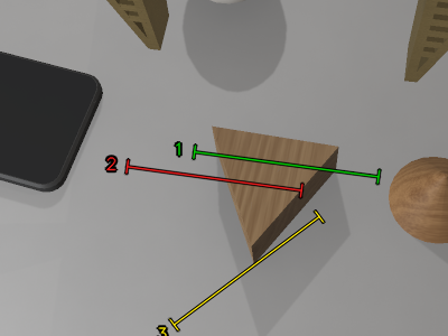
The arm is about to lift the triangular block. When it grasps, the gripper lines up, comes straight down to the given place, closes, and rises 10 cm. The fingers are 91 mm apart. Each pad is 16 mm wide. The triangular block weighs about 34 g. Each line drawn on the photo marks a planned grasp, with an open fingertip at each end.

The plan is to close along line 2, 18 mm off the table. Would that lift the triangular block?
No.
